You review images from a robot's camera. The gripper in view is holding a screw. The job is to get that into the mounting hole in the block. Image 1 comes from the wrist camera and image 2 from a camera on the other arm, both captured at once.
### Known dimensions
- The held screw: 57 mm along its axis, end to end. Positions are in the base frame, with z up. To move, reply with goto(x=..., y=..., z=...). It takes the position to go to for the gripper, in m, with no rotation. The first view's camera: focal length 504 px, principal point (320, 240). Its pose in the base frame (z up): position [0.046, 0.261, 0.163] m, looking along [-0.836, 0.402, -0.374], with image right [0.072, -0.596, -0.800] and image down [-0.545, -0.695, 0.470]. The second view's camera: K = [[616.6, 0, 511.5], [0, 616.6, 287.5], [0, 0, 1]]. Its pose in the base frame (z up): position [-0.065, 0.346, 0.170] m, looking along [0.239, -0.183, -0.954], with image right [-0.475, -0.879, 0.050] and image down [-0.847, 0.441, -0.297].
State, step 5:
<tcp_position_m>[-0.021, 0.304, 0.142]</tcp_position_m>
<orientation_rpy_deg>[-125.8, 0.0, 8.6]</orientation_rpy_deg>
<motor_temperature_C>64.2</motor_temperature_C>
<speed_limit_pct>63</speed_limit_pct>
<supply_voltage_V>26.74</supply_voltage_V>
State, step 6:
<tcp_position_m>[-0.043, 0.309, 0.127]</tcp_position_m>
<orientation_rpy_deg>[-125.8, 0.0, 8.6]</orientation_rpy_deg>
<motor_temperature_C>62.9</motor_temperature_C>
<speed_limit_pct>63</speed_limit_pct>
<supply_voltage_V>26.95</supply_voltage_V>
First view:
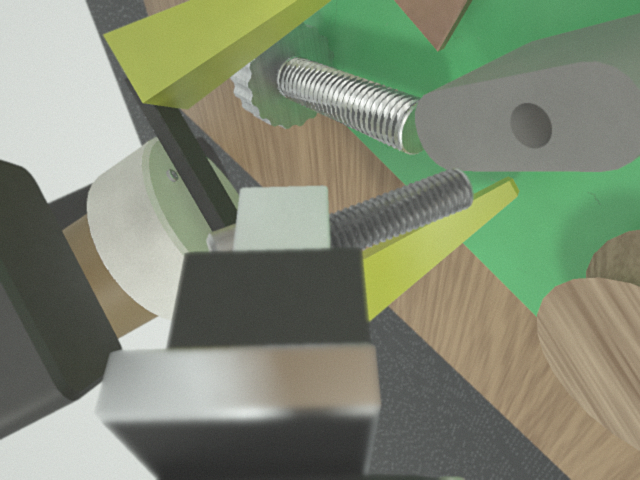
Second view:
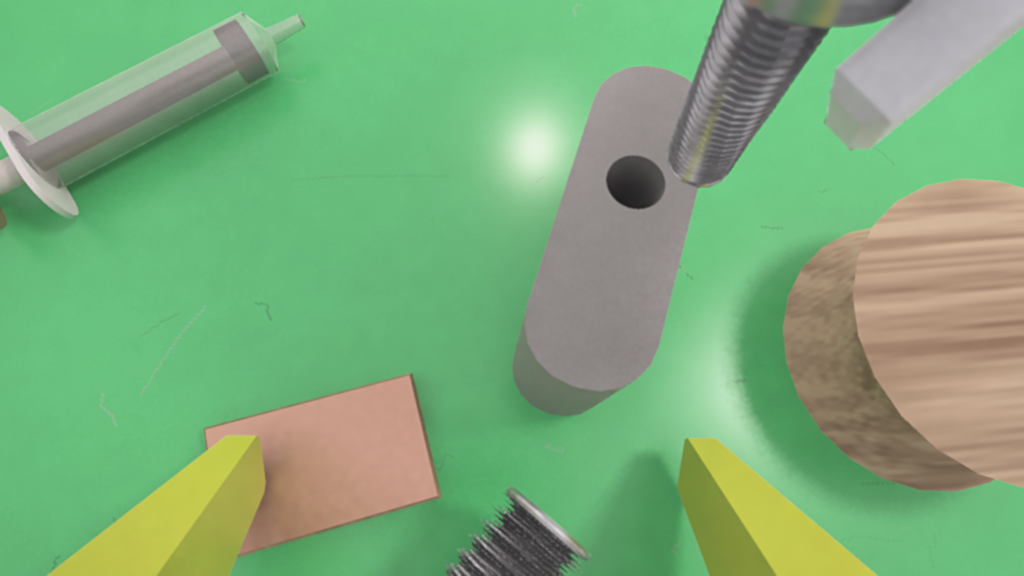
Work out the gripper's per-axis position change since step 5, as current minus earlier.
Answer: [-0.022, 0.005, -0.015]
